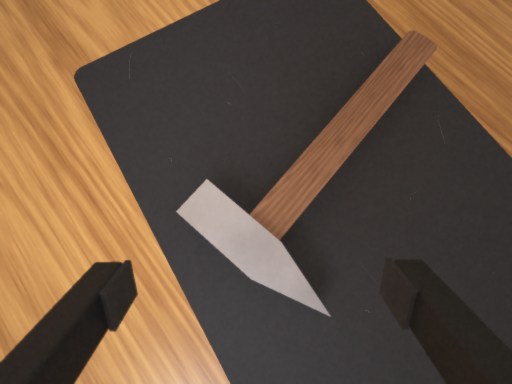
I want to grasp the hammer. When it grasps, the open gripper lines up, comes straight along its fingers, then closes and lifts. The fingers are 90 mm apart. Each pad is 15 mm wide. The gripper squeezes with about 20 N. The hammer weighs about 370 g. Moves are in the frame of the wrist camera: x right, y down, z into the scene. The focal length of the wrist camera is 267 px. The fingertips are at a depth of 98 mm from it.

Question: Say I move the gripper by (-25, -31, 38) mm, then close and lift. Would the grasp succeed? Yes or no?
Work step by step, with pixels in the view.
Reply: Open fingertips: (118, 192) and (296, 191)
Their height above the table: 34 mm
Way in: clear.
Between the pads: nothing. They close 6 mm short of it.
Answer: No
